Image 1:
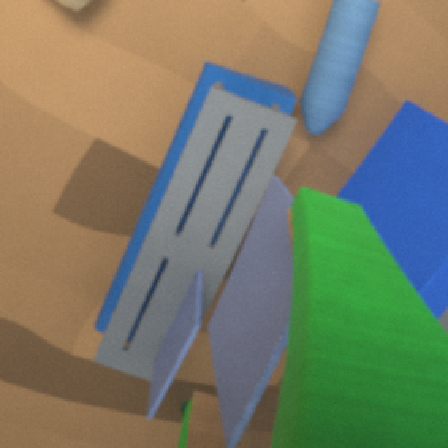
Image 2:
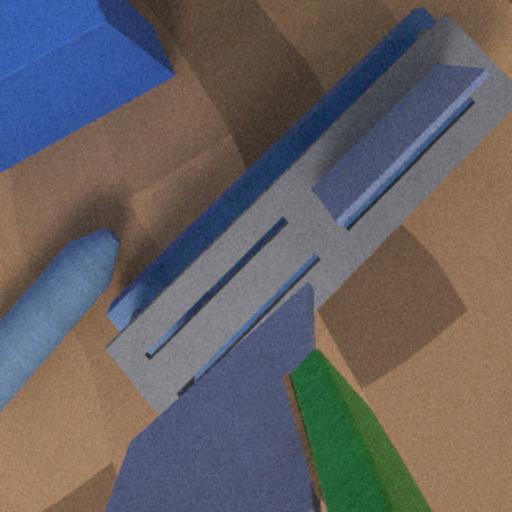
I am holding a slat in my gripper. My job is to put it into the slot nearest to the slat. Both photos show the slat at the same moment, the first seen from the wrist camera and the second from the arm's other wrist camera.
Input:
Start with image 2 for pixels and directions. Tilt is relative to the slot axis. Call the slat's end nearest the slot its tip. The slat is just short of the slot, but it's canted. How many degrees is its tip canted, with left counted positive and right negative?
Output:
-8°
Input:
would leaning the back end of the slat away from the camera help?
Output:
no
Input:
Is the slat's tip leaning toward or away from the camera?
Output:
It's leaning toward the camera.
